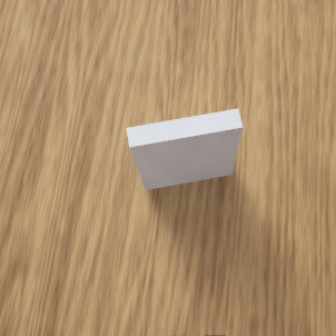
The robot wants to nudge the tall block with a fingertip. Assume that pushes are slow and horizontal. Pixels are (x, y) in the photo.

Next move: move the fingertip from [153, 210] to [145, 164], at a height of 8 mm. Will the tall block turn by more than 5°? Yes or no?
Yes
